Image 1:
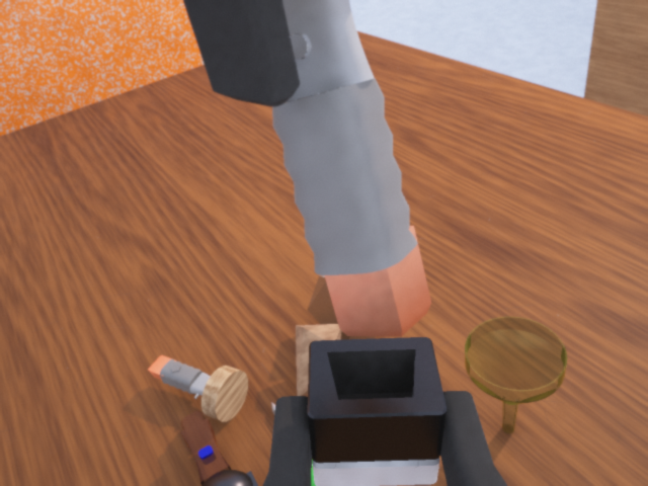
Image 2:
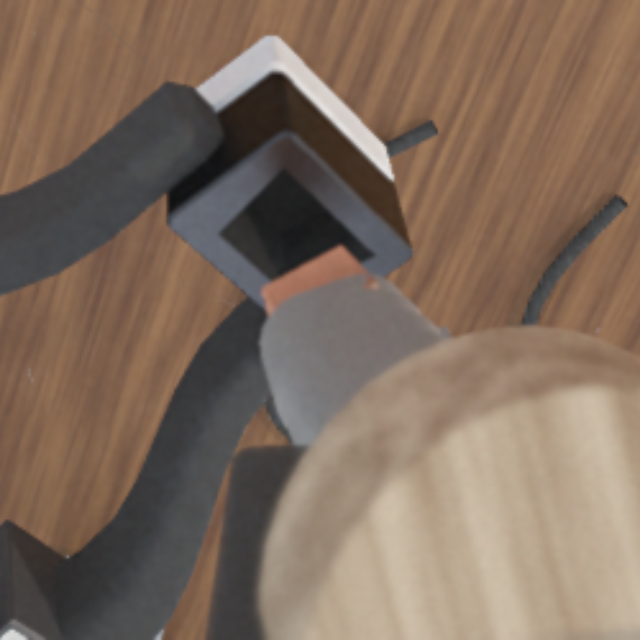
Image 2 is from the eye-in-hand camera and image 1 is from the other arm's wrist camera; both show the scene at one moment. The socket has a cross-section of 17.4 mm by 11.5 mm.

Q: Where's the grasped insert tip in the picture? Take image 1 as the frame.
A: (383, 324)
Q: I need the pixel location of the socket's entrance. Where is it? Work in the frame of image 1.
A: (373, 373)
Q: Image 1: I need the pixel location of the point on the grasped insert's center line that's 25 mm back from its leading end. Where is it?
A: (348, 188)
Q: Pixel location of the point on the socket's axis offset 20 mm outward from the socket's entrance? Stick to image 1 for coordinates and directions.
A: (374, 293)
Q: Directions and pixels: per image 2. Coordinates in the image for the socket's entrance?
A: (292, 240)
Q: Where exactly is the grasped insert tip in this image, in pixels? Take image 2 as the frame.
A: (313, 319)
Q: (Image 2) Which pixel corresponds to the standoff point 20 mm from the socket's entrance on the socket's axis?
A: (310, 357)
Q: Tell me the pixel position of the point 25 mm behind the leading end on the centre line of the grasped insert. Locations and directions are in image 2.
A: (374, 400)
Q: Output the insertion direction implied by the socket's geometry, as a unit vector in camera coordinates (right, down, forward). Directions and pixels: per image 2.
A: [-0.13, -0.49, 0.86]
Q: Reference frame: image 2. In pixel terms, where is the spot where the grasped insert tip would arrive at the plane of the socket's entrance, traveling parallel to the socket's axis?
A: (302, 248)
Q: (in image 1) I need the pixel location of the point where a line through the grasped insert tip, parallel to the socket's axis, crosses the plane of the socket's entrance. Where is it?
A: (382, 372)
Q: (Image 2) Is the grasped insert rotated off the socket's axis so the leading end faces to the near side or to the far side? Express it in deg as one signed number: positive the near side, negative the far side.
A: -22
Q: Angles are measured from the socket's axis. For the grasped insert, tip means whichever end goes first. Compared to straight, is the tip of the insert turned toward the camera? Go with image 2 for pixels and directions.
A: No
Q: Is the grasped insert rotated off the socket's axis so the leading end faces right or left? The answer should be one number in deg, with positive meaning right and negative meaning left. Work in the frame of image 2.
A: -10
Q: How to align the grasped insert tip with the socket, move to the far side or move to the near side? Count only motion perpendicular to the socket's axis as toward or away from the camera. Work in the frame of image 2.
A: near side
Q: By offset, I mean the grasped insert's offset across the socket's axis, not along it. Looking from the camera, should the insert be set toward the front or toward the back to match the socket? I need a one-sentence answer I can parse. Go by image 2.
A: It should be set toward the front.
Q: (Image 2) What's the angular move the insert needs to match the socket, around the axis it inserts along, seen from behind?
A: 27 degrees counterclockwise
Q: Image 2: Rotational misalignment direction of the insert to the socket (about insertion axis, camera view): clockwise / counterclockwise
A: clockwise
